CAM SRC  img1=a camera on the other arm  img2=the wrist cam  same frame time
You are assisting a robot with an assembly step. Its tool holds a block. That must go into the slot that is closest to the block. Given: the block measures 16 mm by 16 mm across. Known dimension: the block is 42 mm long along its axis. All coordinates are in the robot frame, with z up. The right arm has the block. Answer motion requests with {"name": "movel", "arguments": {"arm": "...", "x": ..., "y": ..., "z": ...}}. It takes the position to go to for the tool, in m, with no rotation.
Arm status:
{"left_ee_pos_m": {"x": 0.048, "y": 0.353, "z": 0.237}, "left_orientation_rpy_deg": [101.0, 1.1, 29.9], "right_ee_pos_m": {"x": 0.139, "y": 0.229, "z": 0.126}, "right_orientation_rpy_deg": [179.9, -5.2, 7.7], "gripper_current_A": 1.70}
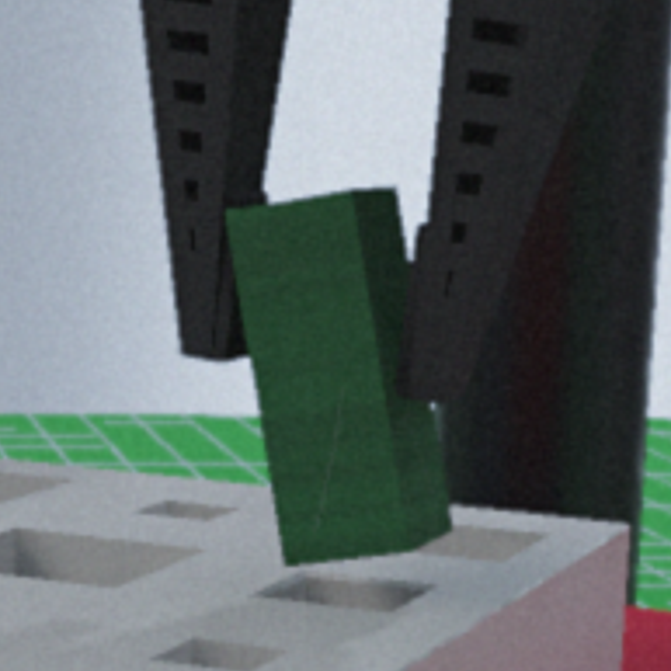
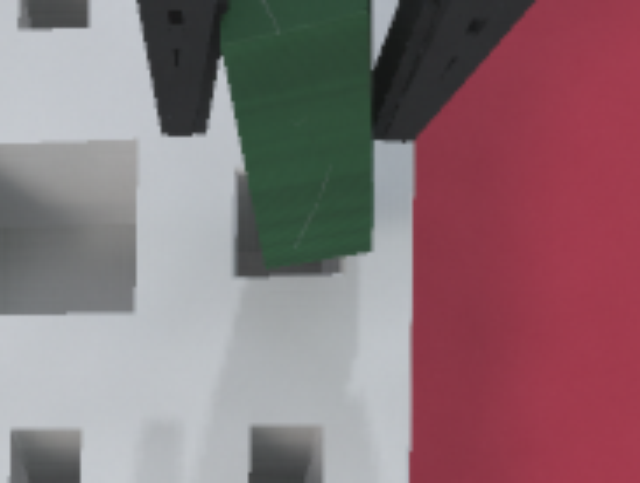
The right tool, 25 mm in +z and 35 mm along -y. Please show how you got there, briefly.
Now at {"x": 0.139, "y": 0.229, "z": 0.126}
Move by {"x": 0.000, "y": -0.035, "z": 0.025}
x: 0.139 + 0.000 = 0.139
y: 0.229 - 0.035 = 0.194
z: 0.126 + 0.025 = 0.151
=> {"name": "movel", "arguments": {"arm": "right", "x": 0.139, "y": 0.194, "z": 0.151}}
